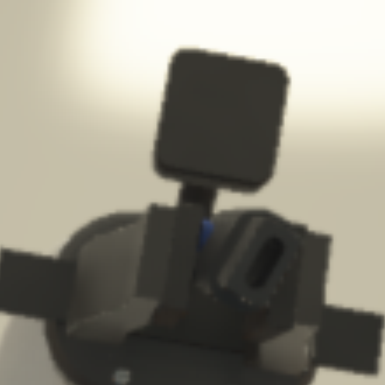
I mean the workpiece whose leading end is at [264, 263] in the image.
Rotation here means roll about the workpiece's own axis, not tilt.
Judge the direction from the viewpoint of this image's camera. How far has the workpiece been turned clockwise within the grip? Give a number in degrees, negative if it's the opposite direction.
20
